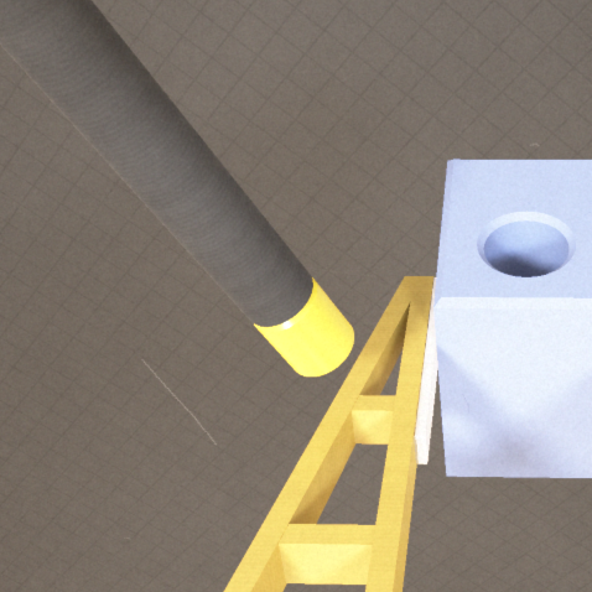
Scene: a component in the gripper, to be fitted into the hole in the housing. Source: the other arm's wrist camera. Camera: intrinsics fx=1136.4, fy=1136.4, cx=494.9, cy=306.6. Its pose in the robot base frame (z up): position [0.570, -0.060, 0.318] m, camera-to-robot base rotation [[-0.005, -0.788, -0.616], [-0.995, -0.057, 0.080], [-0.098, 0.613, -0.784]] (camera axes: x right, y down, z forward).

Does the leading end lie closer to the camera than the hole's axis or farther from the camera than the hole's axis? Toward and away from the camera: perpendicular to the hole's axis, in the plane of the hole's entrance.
Closer

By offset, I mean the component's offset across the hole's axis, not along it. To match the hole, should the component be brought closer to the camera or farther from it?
Farther

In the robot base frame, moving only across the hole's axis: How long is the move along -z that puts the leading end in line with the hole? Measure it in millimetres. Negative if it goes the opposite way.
+24.3

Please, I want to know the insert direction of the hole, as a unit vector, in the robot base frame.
[-0.99, 0.00, -0.12]

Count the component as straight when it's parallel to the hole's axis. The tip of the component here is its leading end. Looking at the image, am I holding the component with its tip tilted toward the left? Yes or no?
No

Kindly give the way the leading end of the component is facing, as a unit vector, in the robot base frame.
[-0.91, -0.33, -0.25]

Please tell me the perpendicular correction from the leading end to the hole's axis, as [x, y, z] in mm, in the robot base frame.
[2.9, -23.7, -24.3]

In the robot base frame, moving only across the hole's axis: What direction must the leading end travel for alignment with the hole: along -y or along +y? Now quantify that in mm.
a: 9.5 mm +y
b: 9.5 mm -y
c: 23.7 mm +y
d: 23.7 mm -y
d

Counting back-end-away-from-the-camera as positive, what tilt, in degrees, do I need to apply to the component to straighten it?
5 degrees

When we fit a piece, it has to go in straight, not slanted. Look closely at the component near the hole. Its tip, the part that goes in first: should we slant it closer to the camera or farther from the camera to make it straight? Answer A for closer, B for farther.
A
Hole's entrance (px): (526, 243)
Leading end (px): (326, 351)
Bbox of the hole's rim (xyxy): [483, 215, 569, 272]
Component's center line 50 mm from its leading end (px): (79, 61)
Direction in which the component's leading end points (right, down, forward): [0.36, 0.58, 0.73]
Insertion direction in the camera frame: [0.02, 0.71, 0.70]
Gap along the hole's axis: 1.6 mm
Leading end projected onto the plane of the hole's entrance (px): (327, 359)
